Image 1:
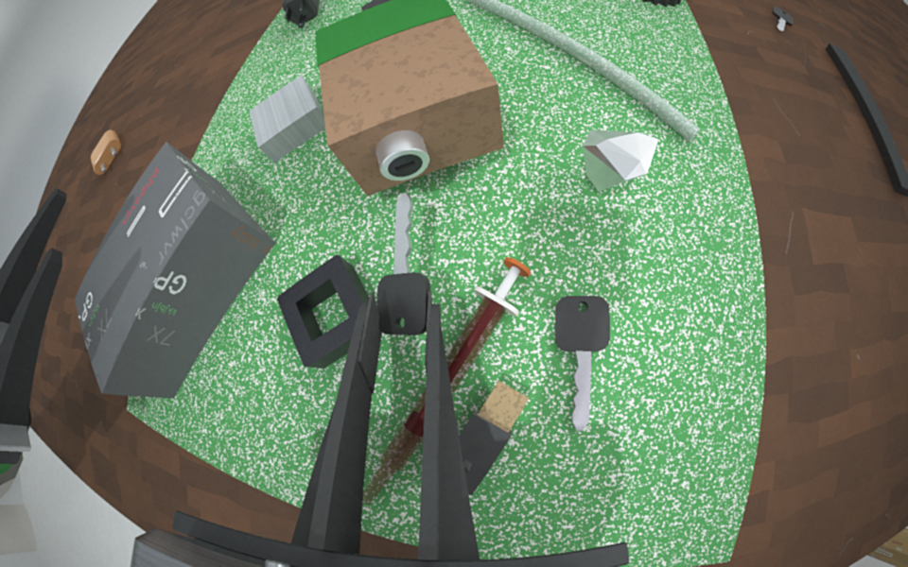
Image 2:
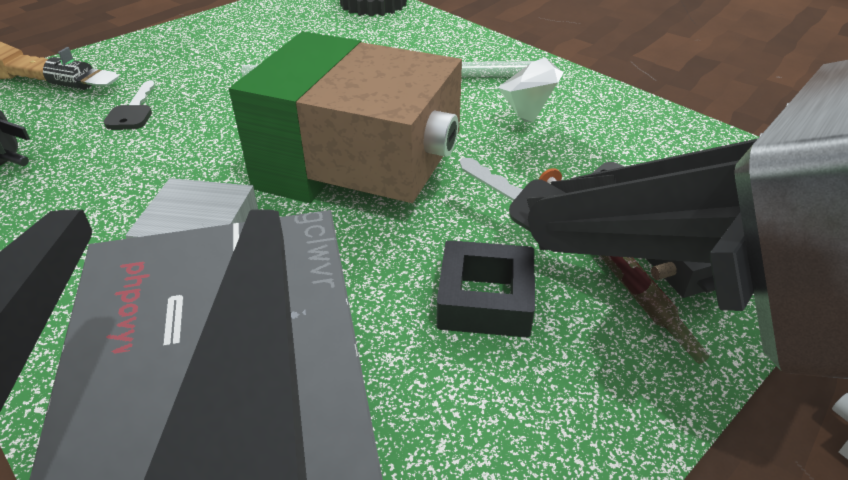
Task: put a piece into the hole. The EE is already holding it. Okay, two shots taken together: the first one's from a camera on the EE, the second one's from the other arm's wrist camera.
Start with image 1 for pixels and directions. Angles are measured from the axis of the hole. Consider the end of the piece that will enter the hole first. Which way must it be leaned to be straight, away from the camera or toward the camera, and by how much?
Away from the camera, 11.0°

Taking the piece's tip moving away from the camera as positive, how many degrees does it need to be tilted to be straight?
11.0°

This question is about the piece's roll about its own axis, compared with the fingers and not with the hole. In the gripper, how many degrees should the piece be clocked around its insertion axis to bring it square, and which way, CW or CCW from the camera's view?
29.5° CW

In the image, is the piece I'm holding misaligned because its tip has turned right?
Yes

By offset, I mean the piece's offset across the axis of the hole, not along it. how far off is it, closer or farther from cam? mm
farther, 8.6 mm

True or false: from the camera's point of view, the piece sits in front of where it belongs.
False

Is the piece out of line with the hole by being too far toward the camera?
No

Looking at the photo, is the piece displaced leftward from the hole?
Yes

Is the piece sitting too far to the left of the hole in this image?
Yes

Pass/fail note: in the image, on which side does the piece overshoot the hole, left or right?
Left

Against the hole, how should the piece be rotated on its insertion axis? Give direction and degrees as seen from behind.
Clockwise 21.1°
